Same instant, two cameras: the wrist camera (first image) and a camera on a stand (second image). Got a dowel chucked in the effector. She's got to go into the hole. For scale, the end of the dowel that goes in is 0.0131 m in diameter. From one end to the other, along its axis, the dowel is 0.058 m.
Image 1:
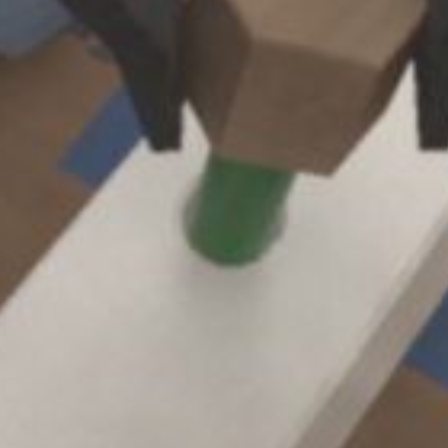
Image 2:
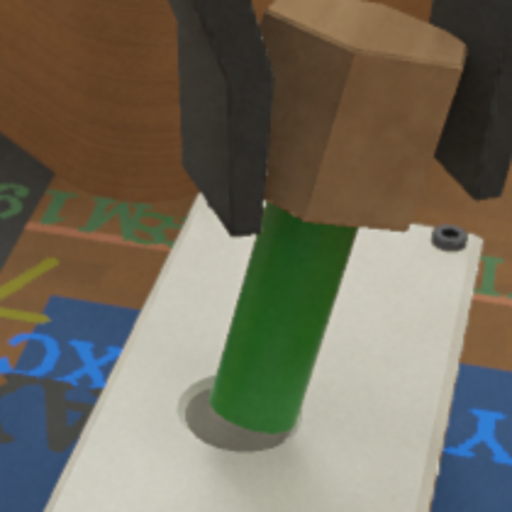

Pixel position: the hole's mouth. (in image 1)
(230, 215)
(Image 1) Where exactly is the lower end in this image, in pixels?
(228, 230)
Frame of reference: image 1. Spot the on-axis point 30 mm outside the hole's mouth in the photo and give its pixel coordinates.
(219, 115)
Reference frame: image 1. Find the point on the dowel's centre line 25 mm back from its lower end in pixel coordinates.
(263, 135)
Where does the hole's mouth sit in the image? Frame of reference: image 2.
(239, 411)
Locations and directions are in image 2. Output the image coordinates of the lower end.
(253, 409)
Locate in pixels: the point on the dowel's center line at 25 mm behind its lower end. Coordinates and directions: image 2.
(300, 253)
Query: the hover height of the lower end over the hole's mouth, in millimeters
4
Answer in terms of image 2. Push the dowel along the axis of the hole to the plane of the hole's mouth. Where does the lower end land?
(250, 430)
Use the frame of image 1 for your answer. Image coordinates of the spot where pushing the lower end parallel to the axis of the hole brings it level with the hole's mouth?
(229, 241)
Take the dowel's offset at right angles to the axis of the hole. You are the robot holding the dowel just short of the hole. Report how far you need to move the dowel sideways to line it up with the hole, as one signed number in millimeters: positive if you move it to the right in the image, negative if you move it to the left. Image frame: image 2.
-2 mm
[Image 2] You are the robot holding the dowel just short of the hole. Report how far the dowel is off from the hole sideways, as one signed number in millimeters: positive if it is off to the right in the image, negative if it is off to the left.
+2 mm
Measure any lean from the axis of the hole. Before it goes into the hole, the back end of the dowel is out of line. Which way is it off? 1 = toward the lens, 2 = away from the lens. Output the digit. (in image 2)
2
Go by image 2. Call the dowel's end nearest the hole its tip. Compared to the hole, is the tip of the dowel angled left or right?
Left.
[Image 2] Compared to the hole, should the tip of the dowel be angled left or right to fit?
Right.
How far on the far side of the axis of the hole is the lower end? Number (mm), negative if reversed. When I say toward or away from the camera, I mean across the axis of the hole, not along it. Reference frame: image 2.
-4
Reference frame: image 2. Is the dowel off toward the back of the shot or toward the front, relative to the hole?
Toward the front
